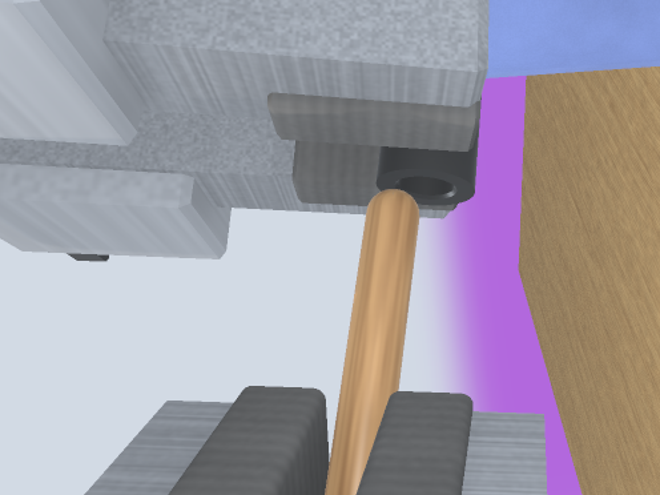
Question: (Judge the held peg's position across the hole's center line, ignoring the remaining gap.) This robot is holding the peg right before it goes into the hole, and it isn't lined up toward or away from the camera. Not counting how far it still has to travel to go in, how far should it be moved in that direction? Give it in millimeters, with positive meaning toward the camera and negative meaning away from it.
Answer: -0.6 mm

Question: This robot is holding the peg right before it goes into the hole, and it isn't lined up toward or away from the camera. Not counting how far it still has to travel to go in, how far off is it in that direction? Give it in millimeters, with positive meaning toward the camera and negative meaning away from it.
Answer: +0.6 mm

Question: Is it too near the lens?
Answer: Yes

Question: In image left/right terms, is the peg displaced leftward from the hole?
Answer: Yes
